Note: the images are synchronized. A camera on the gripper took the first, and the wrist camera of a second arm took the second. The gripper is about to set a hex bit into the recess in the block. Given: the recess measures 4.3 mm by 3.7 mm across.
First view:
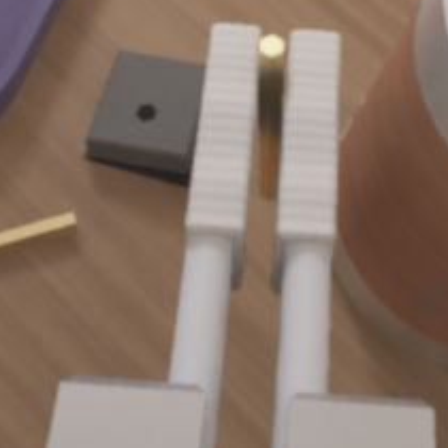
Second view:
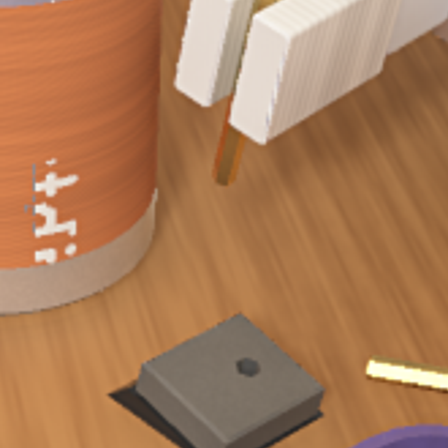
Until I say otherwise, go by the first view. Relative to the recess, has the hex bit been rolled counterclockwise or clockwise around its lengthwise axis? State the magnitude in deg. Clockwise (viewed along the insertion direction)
Unclear from this view: somewhere between 12° clockwise and 16° counterclockwise. A closer look or another angle would help.
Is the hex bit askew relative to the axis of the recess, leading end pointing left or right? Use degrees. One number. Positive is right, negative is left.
1
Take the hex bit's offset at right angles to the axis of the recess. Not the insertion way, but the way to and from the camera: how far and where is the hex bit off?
23.7 mm too close to the camera
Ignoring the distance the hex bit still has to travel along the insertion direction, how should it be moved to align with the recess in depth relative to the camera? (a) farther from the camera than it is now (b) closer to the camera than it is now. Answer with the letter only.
a
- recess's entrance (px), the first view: x=146, y=112
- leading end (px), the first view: x=269, y=191
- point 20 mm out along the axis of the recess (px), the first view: x=137, y=52
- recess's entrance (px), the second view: x=248, y=367
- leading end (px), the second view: x=222, y=179
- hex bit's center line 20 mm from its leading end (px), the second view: x=246, y=83
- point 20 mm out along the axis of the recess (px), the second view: x=274, y=273
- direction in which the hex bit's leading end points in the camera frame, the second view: [-0.17, 0.67, 0.73]
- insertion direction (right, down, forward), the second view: [-0.17, 0.69, 0.71]
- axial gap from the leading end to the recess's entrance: 10.5 mm
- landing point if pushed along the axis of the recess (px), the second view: x=211, y=227
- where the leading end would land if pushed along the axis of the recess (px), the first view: x=268, y=219
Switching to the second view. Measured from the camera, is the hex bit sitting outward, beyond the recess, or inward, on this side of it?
Outward
